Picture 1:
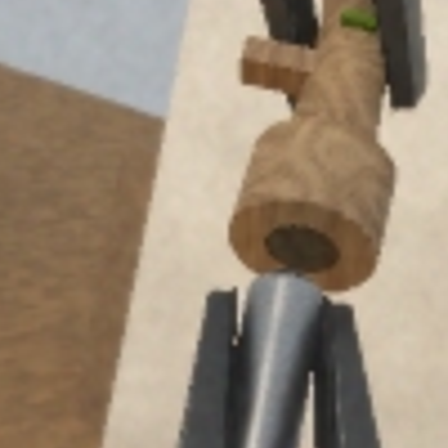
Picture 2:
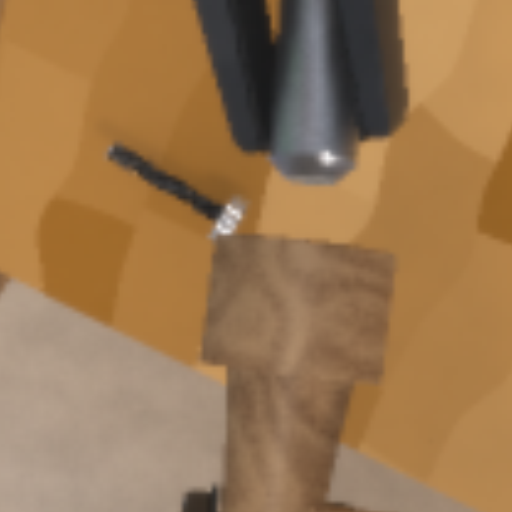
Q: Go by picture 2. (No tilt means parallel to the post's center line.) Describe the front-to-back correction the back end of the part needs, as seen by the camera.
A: Leaning toward the camera
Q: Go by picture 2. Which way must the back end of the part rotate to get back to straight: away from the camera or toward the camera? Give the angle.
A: Toward the camera, 6°
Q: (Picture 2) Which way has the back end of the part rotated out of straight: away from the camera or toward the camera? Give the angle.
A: Away from the camera, 6°
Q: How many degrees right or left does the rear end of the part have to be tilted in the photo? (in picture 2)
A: 3° right.
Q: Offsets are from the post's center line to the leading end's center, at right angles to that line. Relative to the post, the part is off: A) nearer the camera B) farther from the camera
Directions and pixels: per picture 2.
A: B
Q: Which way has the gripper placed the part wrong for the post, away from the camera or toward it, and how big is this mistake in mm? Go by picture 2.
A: Away from the camera, 2.8 mm.
